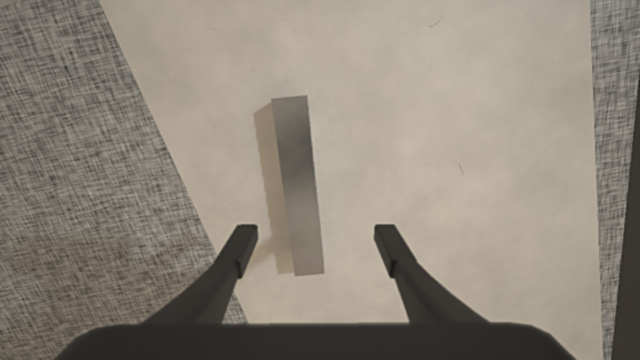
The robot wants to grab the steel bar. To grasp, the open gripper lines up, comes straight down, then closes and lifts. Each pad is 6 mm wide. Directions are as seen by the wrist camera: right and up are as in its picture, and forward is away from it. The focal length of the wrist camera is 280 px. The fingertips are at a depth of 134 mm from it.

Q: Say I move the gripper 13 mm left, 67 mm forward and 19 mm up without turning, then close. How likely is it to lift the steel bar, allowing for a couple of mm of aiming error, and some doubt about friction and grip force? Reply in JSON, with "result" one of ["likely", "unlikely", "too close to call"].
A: {"result": "likely"}

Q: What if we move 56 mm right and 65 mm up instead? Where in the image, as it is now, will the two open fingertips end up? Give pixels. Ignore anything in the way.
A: (376, 96) and (490, 97)

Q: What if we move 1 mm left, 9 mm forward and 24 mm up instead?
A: (261, 180) and (369, 180)
